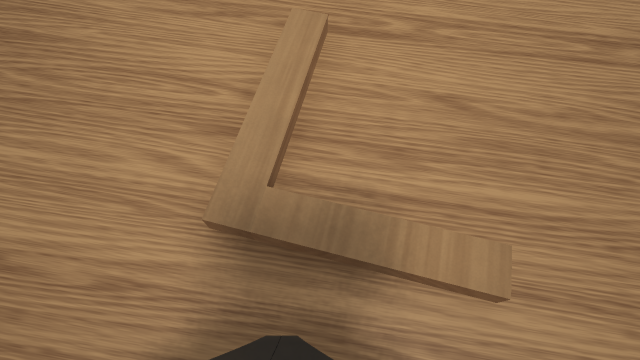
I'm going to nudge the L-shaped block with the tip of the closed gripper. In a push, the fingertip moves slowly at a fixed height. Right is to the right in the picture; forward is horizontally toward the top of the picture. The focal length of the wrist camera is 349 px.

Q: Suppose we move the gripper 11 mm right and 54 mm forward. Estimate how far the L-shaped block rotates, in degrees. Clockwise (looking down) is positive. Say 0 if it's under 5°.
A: 0

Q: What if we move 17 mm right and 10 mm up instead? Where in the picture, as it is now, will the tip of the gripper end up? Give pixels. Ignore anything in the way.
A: (328, 342)

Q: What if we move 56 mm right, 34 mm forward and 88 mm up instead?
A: (545, 140)
